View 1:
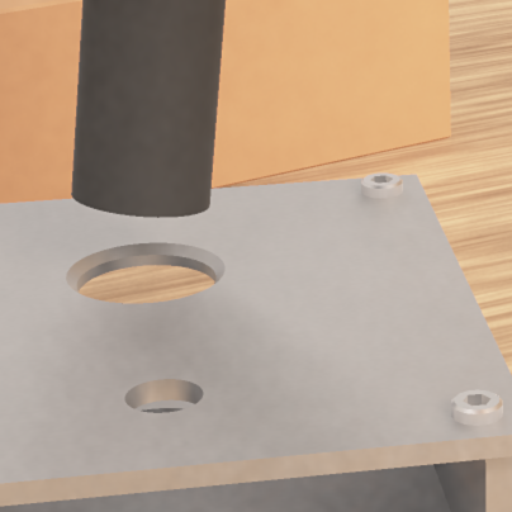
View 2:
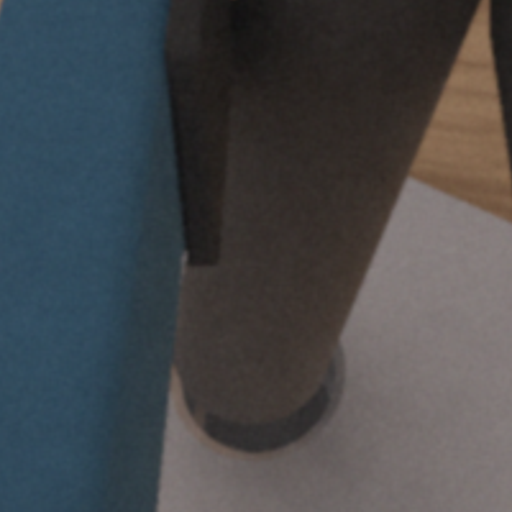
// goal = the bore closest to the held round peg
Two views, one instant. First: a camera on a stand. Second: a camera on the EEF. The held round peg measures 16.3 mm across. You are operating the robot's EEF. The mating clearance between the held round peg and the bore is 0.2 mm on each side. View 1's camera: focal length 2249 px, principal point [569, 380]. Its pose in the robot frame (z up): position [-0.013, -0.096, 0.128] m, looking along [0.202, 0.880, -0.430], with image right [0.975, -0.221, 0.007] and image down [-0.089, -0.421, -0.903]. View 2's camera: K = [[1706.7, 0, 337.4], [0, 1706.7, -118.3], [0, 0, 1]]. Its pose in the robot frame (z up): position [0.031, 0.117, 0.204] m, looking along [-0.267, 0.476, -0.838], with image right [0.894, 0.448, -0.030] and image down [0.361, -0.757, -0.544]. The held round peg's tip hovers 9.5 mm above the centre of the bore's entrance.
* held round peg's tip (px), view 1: [141, 199]
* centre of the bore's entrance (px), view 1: [146, 272]
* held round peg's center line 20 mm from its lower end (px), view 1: [152, 33]
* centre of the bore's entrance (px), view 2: [257, 370]
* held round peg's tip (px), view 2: [250, 344]
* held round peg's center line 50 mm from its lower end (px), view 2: [315, 127]
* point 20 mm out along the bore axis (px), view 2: [242, 307]
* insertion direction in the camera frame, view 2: [0.03, 0.54, 0.84]
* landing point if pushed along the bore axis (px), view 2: [257, 372]
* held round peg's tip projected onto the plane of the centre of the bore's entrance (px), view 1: [146, 272]

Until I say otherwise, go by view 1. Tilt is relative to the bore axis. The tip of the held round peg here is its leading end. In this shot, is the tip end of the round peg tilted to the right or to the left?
It's tilted to the left.

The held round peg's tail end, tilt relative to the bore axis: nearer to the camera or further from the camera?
further

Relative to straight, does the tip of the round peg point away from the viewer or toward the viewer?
toward
